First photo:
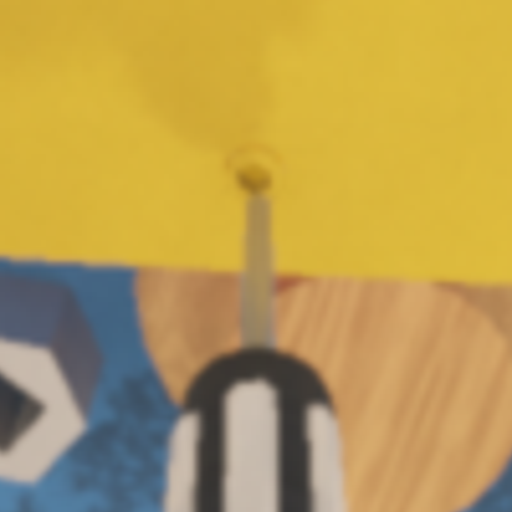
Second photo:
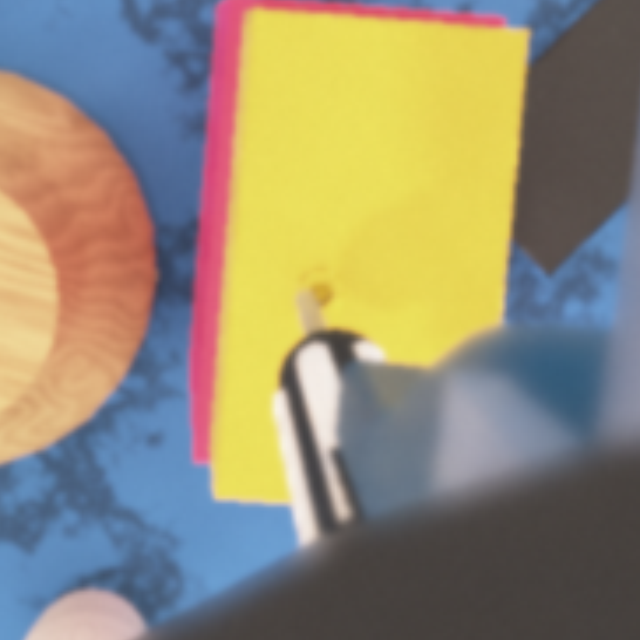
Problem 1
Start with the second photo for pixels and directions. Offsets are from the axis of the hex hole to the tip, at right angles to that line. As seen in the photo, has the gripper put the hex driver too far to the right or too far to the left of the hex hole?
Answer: It has put it too far to the left.
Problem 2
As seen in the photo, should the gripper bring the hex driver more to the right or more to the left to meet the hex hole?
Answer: It should bring it more to the right.
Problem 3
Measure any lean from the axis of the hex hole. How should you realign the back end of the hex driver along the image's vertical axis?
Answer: Tilt it up
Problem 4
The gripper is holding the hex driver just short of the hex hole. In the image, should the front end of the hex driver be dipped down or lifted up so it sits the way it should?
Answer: down
